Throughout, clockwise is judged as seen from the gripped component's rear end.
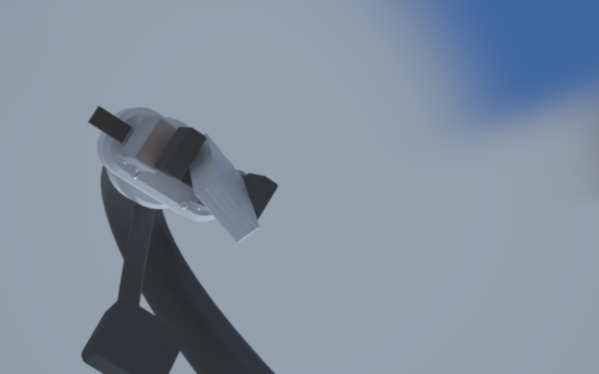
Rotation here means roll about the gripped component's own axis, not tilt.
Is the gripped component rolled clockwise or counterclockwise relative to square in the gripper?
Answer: counterclockwise
